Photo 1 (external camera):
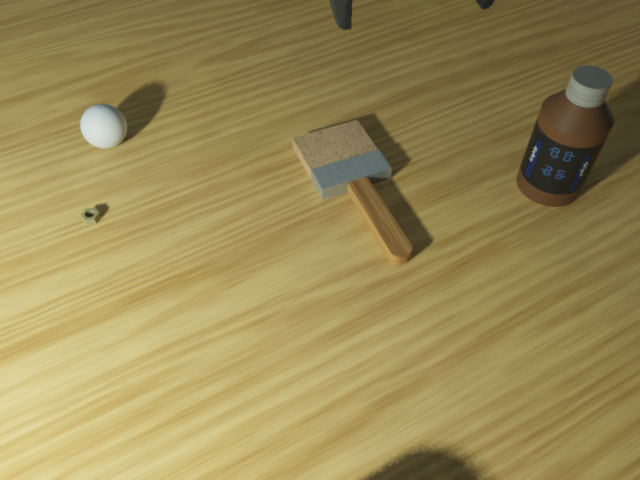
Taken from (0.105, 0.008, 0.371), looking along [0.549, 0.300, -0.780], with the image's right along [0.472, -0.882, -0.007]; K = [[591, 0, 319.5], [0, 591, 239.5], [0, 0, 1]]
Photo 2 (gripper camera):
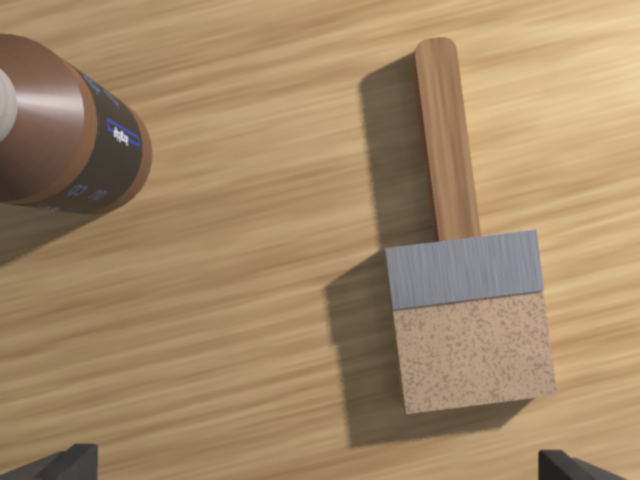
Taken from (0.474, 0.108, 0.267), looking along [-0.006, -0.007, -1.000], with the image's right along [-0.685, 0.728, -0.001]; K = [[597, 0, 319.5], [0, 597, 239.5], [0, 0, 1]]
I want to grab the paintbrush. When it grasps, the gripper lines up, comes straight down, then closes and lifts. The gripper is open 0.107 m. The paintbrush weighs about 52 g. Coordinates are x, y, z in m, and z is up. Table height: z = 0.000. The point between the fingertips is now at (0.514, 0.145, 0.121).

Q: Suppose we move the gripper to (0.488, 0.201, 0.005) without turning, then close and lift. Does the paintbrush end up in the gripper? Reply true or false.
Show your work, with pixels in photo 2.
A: Open fingertips: (330, 413) and (575, 416)
Their height above the table: 0.005 m
Way in: clear.
The fingers overlap it by 0.007 m from their tips.
They only catch its edge, so the first finger pushes it aside.
Answer: false

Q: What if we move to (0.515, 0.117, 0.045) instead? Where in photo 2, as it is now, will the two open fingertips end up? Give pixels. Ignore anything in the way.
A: (115, 341) and (404, 345)

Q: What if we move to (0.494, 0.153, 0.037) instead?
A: (230, 361) and (509, 365)
